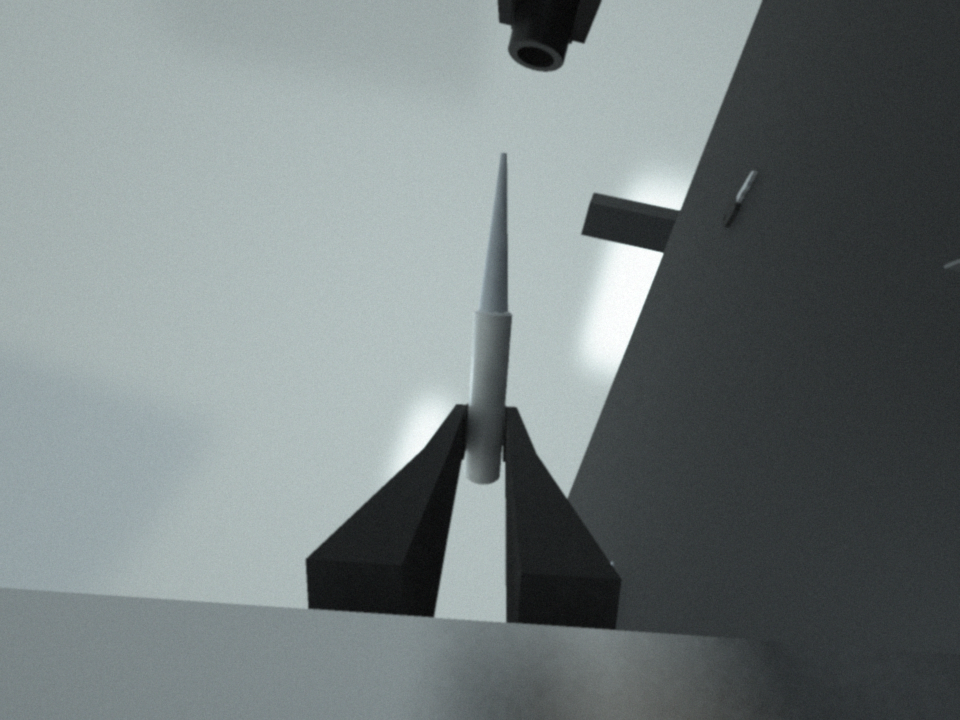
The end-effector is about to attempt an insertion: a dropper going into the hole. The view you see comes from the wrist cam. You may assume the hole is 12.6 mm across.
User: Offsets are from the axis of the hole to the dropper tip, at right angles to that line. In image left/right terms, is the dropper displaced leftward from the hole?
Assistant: Yes
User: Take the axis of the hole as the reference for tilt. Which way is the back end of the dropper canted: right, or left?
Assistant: It's canted right.
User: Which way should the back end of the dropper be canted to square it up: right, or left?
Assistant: It should be canted left.
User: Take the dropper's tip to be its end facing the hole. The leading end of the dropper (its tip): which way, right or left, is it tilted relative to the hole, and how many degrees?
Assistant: Left, 10.6°
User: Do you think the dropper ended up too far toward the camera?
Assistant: Yes
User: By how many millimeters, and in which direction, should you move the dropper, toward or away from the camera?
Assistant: 2.4 mm away from the camera
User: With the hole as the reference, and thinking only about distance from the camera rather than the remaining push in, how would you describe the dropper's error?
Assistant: Closer to the camera than the target
